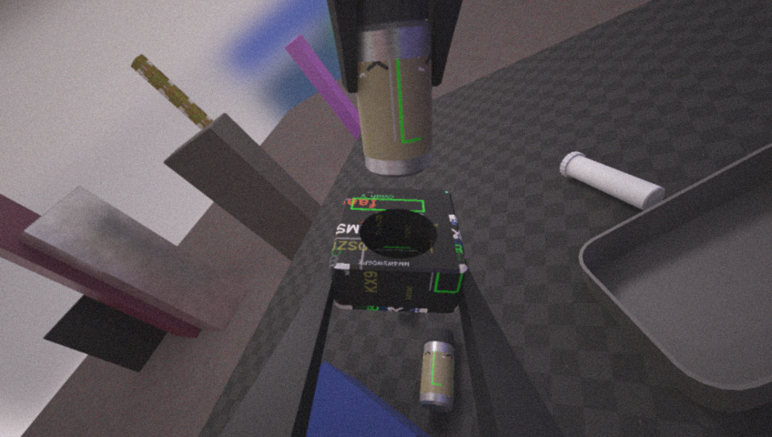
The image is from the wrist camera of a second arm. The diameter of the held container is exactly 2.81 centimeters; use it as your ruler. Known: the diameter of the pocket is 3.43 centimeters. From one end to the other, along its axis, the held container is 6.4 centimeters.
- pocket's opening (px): (398, 231)
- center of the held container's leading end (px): (399, 166)
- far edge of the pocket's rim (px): (399, 208)
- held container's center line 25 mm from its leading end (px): (394, 104)
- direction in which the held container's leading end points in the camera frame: [0.09, 0.85, 0.51]
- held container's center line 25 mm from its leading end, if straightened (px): (402, 106)
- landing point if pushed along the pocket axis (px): (396, 214)
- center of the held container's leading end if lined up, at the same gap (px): (401, 180)

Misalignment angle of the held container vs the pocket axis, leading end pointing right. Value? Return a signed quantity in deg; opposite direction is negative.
6.5

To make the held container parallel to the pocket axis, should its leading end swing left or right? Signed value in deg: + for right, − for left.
-6.5

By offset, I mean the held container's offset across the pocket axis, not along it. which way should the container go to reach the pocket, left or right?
right

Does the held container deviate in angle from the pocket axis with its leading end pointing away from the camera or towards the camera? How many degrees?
6.2° towards

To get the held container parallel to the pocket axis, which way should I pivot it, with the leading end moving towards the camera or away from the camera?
away

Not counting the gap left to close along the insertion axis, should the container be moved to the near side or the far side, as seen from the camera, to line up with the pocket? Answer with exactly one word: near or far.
near

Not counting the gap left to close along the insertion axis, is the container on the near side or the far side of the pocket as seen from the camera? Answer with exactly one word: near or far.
far
